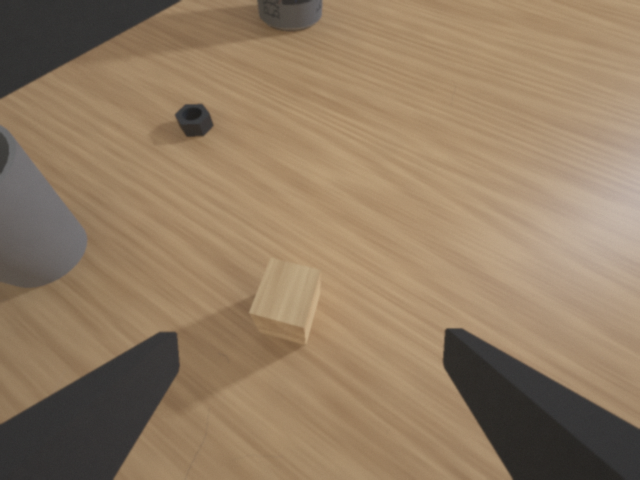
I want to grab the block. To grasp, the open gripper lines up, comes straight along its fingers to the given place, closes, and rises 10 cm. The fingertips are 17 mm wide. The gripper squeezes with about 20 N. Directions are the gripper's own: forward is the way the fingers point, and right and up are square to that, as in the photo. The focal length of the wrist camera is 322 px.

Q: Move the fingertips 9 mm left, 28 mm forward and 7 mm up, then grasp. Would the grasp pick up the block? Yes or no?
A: No

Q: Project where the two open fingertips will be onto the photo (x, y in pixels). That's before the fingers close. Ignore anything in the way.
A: [181, 305] and [401, 302]

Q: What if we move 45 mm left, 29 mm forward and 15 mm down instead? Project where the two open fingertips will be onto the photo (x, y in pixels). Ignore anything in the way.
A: [110, 348] and [324, 345]

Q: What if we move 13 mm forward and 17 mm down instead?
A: [193, 370] and [429, 367]

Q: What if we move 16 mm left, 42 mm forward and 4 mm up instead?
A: [179, 301] and [380, 299]

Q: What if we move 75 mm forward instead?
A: [228, 288] and [395, 286]

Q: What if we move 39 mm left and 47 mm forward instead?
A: [139, 305] and [335, 303]

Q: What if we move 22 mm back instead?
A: [150, 385] and [471, 380]
